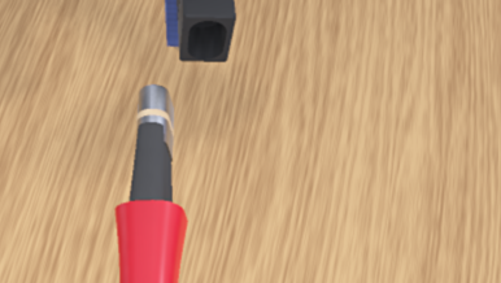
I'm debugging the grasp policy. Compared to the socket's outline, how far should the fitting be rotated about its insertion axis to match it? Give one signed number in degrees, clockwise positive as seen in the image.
11°

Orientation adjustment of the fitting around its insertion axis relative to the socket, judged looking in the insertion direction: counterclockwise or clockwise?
clockwise

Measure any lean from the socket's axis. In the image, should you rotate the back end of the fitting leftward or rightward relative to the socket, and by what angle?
Rightward, 3°

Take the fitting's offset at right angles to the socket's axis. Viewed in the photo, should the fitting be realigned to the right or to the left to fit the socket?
Right

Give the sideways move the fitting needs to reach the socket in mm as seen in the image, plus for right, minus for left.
+9.7 mm

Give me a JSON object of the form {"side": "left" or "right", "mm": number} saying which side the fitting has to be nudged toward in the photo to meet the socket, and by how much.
{"side": "right", "mm": 9.7}

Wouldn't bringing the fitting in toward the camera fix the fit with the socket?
Yes
